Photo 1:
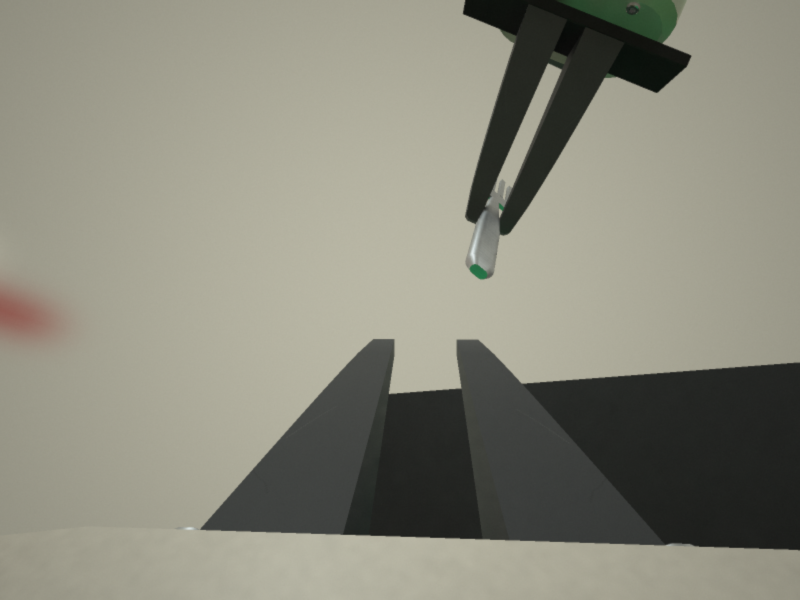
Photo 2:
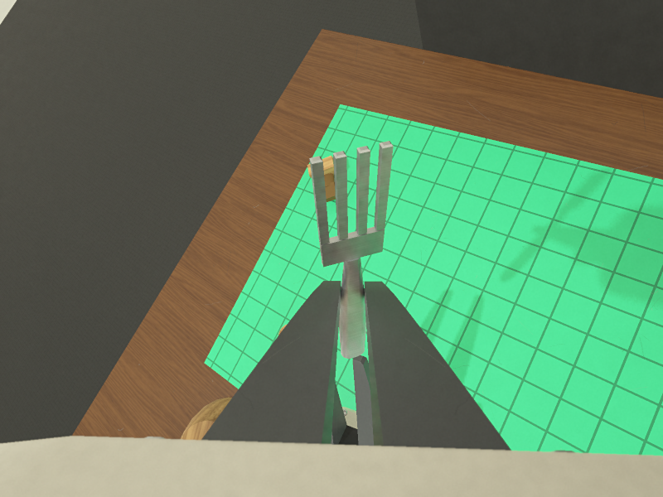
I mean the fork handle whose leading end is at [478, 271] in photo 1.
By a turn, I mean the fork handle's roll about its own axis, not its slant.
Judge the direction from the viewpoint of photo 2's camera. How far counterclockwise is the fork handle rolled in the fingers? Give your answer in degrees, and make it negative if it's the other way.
18

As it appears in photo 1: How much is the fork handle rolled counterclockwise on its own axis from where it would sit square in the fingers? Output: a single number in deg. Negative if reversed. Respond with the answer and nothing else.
-18
